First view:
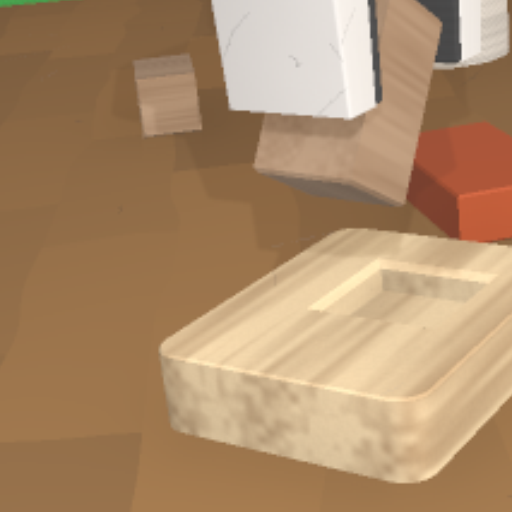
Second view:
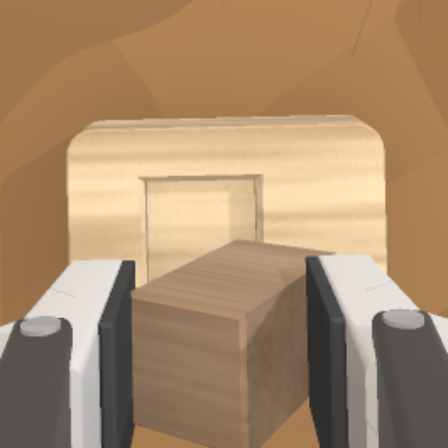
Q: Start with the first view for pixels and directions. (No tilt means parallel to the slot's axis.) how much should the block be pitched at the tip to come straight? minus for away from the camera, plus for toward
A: -26°

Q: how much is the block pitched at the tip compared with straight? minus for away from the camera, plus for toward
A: +26°

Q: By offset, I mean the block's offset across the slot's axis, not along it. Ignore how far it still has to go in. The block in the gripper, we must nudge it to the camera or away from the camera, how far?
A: Away from the camera, 11 mm.

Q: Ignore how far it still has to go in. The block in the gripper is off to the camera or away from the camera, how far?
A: To the camera, 11 mm.

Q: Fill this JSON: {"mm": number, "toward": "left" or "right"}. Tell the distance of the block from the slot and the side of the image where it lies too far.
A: {"mm": 12, "toward": "left"}

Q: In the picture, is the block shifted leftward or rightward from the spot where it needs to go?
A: It's shifted leftward.

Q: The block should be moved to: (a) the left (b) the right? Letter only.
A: b

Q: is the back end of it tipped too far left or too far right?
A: right

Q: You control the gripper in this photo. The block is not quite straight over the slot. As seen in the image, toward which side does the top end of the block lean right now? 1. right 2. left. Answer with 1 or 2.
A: 1

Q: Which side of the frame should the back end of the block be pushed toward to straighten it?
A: Left
